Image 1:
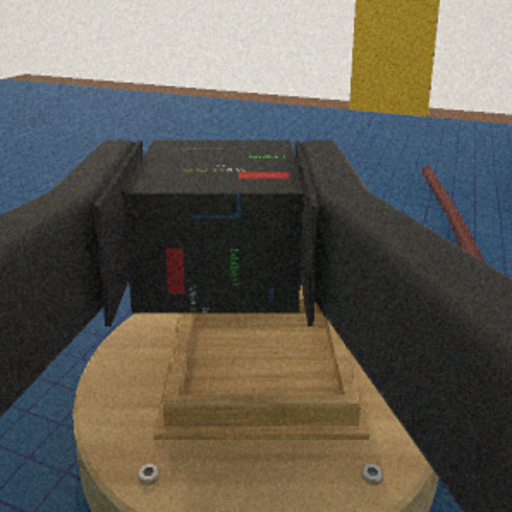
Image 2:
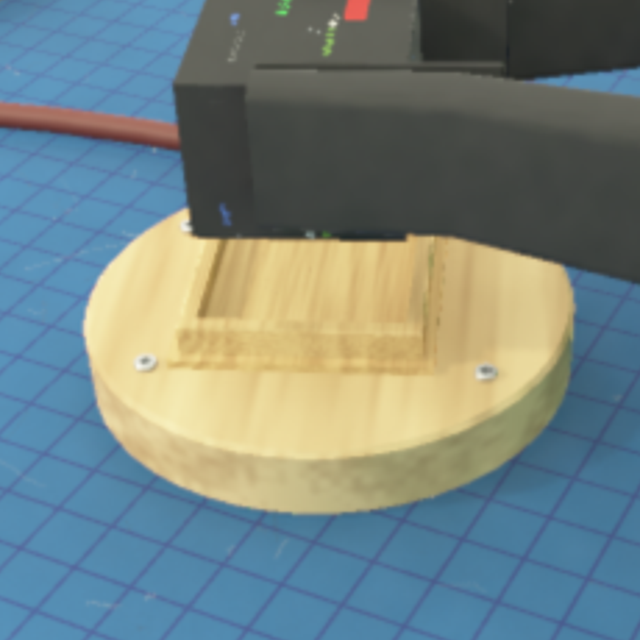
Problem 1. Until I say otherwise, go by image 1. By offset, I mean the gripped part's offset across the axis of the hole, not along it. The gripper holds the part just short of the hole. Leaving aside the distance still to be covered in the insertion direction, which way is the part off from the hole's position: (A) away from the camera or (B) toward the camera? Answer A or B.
B
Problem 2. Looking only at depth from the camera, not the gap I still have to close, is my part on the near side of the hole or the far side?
It's on the near side.
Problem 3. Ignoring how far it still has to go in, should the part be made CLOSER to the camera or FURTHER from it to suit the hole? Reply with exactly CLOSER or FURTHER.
FURTHER
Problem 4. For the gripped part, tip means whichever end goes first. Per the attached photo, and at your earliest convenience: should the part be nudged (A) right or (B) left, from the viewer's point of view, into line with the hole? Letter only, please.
A
